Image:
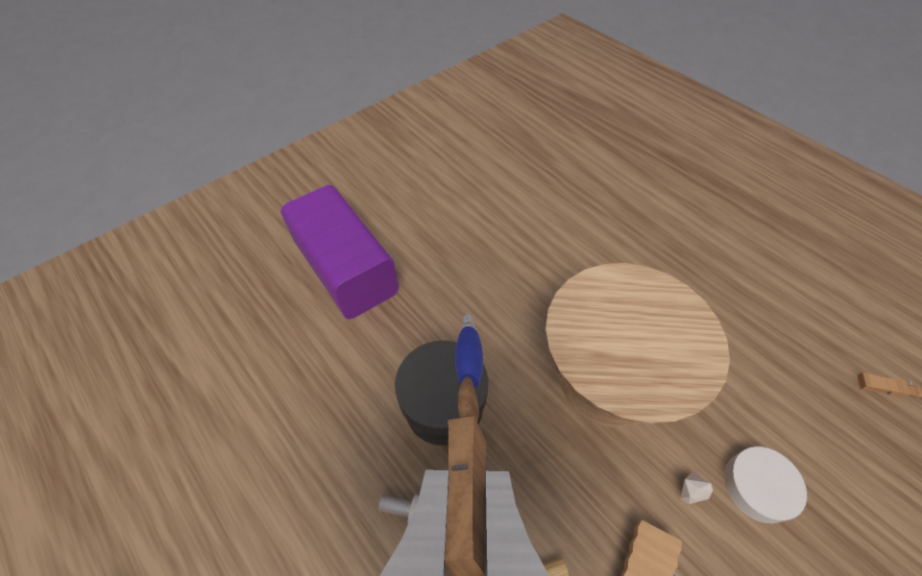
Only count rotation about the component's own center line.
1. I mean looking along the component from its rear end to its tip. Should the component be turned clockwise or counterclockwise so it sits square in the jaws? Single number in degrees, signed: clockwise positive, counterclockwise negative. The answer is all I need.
16
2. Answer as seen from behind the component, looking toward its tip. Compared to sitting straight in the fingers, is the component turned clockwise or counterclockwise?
Counterclockwise
